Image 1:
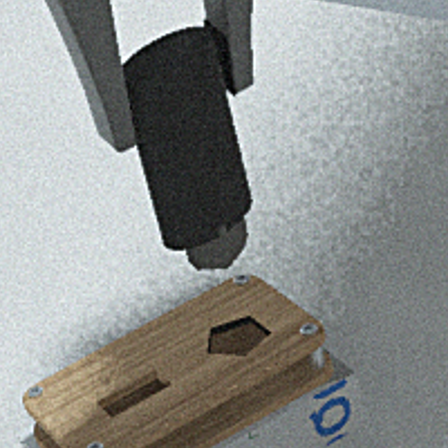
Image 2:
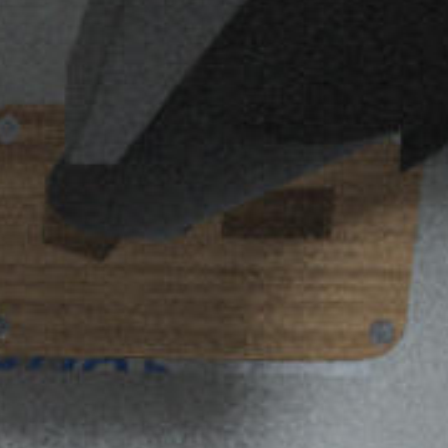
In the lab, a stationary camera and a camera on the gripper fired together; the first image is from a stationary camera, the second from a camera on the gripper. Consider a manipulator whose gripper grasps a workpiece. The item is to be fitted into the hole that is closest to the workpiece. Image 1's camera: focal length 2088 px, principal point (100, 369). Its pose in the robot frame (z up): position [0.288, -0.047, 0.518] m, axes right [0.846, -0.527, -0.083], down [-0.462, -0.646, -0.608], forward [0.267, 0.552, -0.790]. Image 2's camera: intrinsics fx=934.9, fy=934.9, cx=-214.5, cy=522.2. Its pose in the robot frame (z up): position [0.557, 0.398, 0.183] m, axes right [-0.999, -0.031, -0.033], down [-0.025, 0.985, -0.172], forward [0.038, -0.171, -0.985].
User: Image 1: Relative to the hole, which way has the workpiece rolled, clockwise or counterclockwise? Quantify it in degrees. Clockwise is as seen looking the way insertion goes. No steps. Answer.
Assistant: 12° counterclockwise

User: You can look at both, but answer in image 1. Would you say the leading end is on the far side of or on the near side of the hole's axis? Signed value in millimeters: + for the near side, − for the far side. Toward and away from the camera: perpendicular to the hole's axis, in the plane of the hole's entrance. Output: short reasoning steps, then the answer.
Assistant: Image 1: leading end at (217, 256), hole at (236, 336)
Image 2: leading end at (126, 190), hole at (87, 210)
Let g be the gap along the axis, d the offset away from image 1's camera, and s the offset to the right in image 1
s ≈ 0.3 mm
In image 1 it looks 25.5 mm out along the axis: 0.81 g + 0.58 d = 25.5
In image 2 it looks 6.8 mm out along the axis: 0.31 g - 0.82 d - 0.48 s = 6.8
Solving: g = 29.5 mm, d = 2.7 mm
So: -2.7
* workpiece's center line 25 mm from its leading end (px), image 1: (199, 188)
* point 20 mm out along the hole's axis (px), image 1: (223, 285)
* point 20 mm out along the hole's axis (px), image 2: (118, 189)
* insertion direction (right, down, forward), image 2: [0.04, -0.14, 0.99]
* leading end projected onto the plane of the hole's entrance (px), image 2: (80, 221)
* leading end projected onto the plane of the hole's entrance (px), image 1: (236, 332)

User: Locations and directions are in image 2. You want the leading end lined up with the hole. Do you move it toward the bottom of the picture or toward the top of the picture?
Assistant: up

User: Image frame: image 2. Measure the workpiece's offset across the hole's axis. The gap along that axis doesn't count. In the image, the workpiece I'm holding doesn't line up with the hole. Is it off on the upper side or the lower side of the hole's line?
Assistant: lower
